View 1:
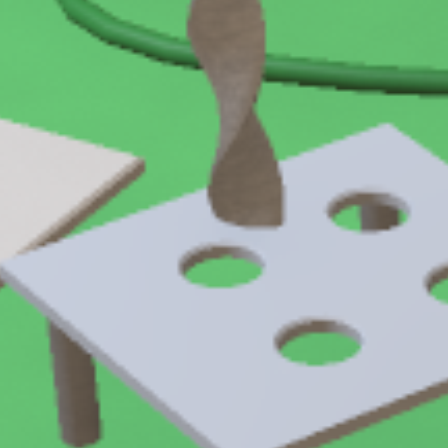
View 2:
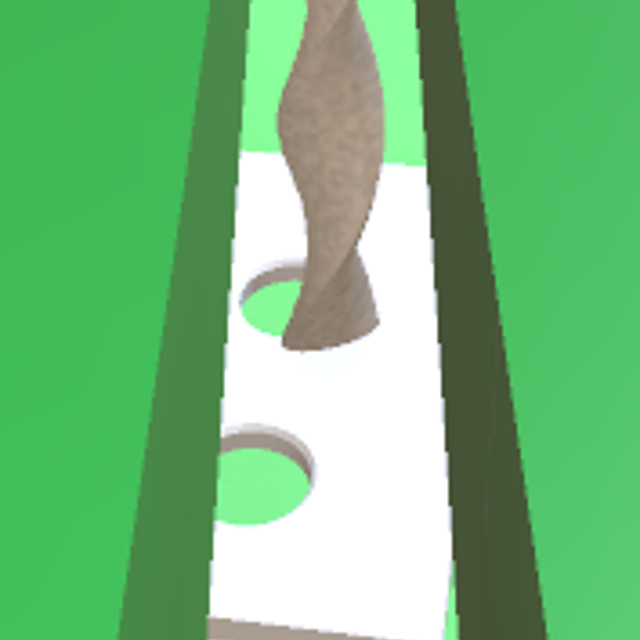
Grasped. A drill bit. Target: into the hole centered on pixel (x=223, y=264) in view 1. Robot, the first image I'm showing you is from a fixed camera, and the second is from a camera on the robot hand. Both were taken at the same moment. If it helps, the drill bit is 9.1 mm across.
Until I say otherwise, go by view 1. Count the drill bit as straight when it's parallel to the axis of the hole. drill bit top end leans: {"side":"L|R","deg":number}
{"side":"L","deg":2}
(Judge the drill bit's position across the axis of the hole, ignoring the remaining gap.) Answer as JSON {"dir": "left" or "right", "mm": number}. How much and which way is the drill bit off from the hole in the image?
{"dir": "right", "mm": 3.5}
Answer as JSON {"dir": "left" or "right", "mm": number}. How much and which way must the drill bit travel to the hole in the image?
{"dir": "left", "mm": 3.5}
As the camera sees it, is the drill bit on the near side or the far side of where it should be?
the far side
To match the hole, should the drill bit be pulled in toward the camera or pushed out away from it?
Pulled in
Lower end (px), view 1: (248, 218)
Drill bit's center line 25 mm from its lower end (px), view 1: (227, 38)
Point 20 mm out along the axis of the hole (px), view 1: (210, 118)
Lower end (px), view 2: (330, 331)
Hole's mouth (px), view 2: (293, 297)
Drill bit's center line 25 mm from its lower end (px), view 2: (331, 67)
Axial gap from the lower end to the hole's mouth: 2.0 mm
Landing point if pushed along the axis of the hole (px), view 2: (330, 351)
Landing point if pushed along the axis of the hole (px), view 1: (249, 232)
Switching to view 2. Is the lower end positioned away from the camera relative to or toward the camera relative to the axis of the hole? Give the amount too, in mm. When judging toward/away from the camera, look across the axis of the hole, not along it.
Toward, 7.0 mm
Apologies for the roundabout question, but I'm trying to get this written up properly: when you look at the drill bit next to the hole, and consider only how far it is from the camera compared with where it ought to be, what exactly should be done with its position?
Move it farther from the camera
